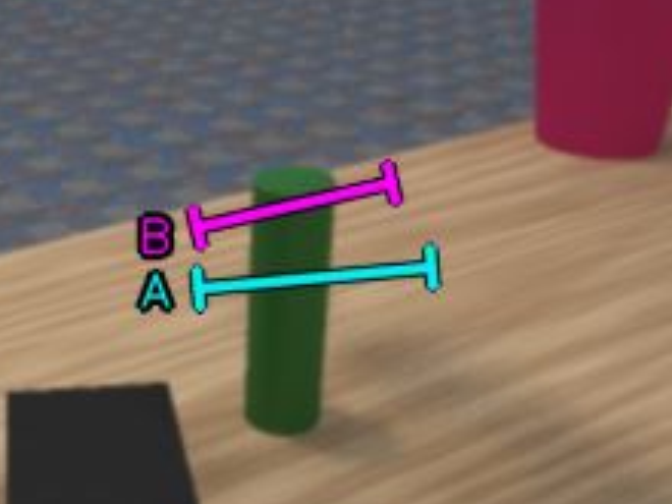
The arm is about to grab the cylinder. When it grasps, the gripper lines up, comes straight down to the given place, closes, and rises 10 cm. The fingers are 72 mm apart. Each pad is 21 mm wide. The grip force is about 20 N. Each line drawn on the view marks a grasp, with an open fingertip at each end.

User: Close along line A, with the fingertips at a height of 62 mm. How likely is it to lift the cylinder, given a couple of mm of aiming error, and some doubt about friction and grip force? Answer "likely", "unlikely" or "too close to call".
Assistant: unlikely
